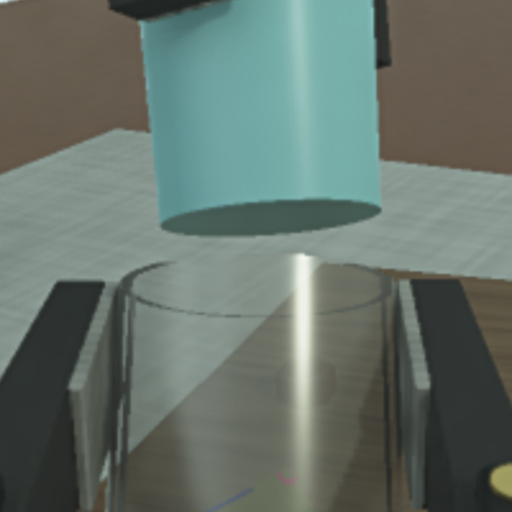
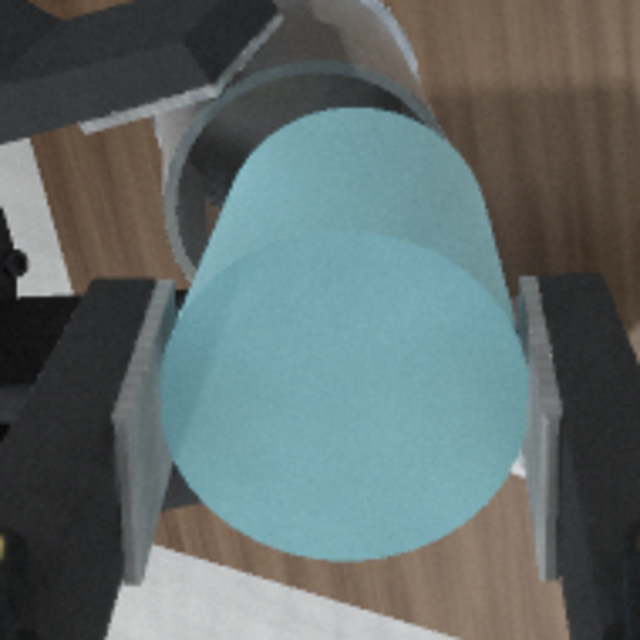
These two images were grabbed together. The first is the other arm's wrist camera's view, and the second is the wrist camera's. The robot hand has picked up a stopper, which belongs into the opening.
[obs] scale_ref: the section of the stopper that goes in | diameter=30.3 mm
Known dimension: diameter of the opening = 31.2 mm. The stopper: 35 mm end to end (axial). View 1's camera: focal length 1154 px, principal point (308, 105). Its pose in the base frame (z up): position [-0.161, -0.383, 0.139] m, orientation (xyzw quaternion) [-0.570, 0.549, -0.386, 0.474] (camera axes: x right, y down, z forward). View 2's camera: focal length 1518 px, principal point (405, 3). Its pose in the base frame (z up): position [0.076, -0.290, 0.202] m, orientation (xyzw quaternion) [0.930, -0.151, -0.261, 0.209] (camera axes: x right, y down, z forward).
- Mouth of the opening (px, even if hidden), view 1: (258, 289)
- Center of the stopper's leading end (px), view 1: (271, 219)
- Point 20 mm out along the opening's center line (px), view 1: (260, 136)
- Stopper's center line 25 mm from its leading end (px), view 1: (258, 34)
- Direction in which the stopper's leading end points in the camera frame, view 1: [0.08, 0.97, -0.25]
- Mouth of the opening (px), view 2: (313, 202)
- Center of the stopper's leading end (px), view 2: (356, 231)
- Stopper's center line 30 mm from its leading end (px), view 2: (346, 373)
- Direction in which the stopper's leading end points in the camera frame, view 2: [0.00, -0.28, 0.96]
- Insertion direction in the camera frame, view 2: [-0.16, -0.27, 0.95]
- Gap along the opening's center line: 9.9 mm
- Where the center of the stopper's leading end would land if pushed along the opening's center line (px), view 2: (345, 195)
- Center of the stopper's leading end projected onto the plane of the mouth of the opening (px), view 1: (270, 295)
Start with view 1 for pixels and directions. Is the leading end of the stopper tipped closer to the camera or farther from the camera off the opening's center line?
Farther
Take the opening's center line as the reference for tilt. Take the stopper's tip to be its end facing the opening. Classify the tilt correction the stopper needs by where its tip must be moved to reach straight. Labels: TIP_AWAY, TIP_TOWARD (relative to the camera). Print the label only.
TIP_TOWARD
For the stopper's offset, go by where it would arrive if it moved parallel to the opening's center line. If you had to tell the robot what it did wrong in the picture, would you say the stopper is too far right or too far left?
I'd say it's too far right.
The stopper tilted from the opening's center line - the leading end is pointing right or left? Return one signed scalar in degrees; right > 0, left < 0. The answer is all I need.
4
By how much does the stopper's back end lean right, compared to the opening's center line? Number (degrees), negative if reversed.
-4
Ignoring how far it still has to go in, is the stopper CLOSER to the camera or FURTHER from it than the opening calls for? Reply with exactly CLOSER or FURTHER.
FURTHER
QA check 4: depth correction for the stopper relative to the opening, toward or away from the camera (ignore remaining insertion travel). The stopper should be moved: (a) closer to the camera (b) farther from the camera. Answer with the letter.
a
